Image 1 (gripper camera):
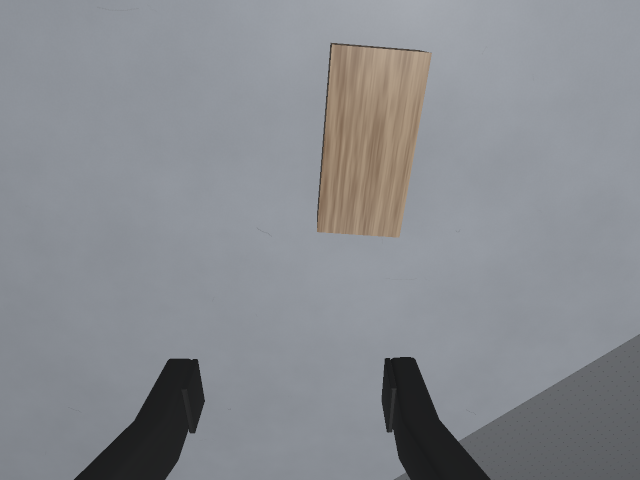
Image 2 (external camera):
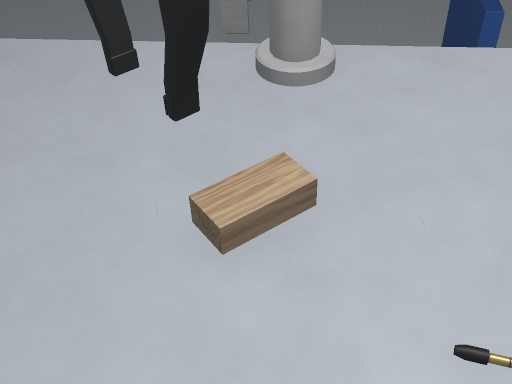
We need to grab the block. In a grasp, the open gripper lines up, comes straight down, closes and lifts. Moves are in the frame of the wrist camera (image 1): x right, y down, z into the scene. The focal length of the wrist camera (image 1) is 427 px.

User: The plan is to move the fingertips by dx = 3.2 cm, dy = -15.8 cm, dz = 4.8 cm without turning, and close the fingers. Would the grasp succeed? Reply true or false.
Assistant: false
